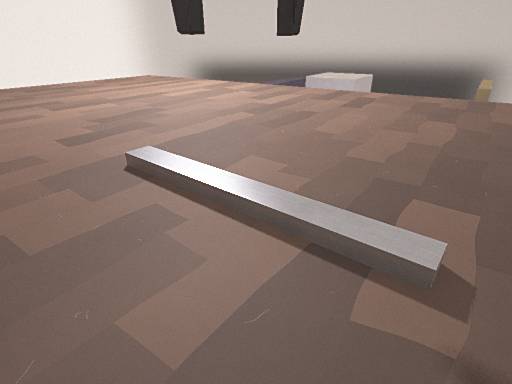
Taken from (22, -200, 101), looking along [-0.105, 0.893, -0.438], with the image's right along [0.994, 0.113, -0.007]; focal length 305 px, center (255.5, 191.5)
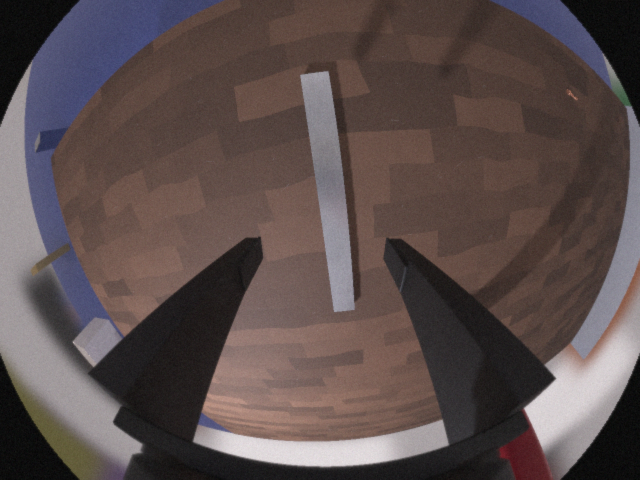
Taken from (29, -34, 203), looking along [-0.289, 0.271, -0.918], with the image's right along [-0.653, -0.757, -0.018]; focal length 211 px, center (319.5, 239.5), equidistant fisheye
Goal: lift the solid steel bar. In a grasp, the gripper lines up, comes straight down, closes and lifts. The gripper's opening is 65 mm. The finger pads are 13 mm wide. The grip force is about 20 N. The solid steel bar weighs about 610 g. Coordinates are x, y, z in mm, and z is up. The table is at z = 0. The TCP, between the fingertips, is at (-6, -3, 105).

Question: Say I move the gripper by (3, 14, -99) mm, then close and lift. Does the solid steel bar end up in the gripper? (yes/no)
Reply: no

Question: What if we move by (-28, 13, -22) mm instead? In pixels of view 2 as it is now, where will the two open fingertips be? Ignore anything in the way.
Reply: (287, 272) and (382, 272)

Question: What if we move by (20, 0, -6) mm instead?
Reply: (240, 217) and (361, 217)
